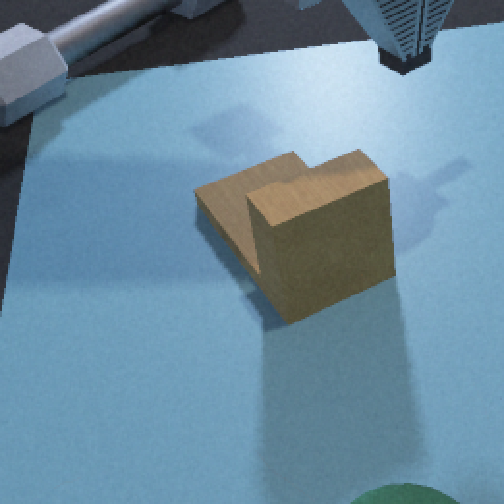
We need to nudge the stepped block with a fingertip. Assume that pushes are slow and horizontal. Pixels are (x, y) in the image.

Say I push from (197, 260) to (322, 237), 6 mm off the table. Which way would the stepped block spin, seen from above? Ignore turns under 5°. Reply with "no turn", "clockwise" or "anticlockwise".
clockwise
